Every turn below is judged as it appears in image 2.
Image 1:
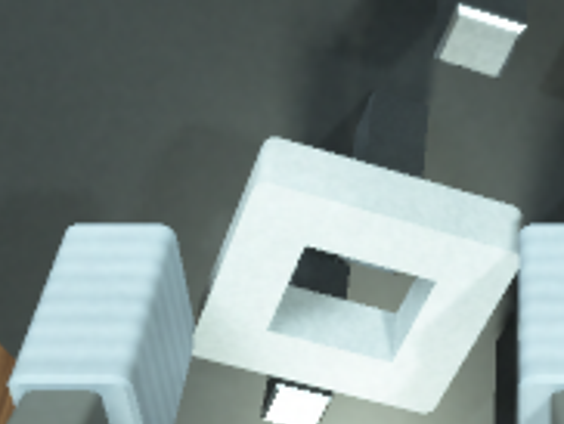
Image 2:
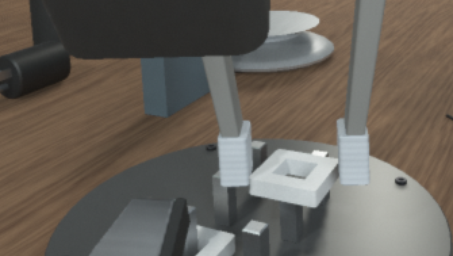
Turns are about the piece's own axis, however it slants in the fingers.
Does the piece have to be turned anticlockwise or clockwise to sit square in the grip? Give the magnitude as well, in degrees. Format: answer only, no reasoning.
22° anticlockwise
